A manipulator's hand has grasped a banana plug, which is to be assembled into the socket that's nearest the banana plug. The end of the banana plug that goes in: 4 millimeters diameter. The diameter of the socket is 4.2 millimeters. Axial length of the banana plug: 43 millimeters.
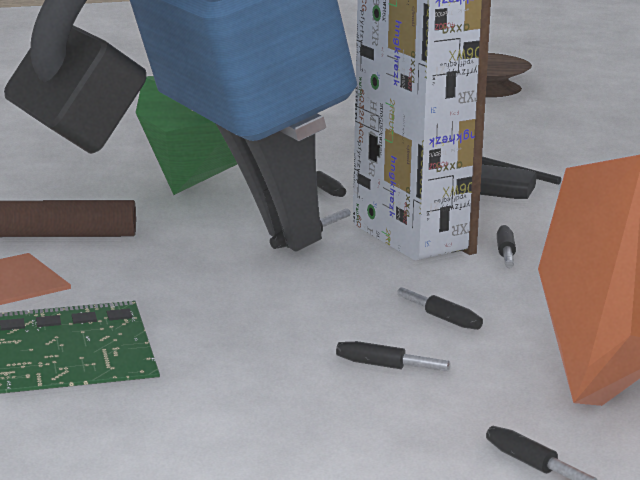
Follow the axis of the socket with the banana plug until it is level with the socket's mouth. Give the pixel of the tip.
(368, 208)
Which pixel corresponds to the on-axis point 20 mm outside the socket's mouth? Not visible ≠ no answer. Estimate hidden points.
(334, 218)
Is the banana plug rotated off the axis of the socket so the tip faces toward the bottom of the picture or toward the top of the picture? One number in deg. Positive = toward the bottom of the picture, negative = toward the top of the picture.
-10.3
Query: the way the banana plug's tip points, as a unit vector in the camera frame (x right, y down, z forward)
[0.79, -0.34, 0.51]
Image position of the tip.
(348, 211)
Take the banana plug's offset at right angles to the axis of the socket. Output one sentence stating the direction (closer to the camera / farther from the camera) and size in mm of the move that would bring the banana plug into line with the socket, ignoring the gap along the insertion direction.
Move it 2 mm closer to the camera.
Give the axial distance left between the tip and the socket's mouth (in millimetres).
11
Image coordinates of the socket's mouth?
(371, 211)
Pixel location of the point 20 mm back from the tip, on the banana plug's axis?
(314, 226)
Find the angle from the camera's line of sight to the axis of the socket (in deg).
59.6
